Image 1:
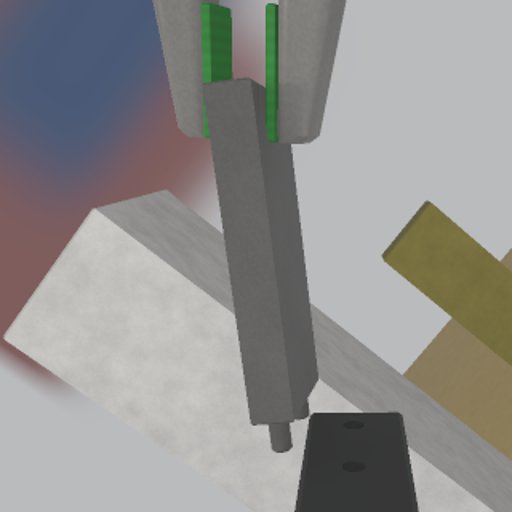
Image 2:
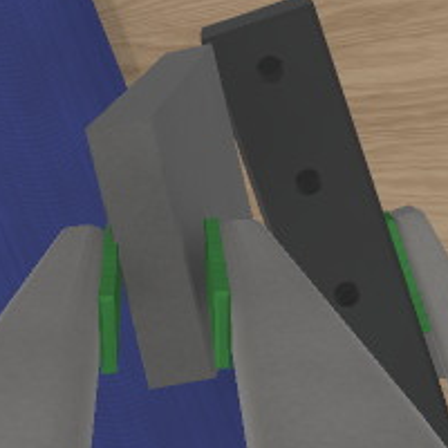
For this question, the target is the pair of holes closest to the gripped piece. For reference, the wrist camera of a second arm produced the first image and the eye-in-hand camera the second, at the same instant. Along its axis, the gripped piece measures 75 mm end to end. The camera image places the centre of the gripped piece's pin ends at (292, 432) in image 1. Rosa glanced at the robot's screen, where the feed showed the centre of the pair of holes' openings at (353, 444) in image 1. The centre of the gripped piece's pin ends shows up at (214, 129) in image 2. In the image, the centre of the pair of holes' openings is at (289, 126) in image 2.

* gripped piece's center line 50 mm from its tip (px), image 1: (264, 214)
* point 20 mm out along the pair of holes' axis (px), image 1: (353, 360)
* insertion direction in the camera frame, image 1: [0.00, 0.94, 0.33]
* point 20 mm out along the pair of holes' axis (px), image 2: (297, 154)
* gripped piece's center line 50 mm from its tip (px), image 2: (178, 200)
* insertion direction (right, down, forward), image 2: [0.01, -0.14, 0.99]
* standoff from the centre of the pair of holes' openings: 1.2 mm
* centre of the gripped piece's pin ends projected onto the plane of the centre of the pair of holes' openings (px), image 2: (214, 128)
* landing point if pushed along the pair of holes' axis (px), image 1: (292, 437)

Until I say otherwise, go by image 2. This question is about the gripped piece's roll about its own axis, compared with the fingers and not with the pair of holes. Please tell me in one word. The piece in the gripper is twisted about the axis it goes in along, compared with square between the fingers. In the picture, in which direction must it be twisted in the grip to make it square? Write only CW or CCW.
CW

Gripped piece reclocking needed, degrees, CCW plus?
-12°

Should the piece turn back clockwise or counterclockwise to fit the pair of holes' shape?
counterclockwise

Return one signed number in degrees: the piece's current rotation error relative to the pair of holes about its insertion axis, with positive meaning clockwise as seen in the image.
5

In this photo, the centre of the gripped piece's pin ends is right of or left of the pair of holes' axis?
left

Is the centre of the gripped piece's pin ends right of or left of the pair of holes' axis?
left

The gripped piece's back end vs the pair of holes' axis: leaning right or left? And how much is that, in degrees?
left, 6 degrees

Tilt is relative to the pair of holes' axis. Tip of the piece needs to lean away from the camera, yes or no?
No

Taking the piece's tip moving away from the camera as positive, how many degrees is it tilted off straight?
3°

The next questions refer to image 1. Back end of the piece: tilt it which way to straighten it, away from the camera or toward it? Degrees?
Toward the camera, 5°

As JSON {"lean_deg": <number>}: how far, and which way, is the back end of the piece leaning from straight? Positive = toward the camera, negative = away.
{"lean_deg": -5}
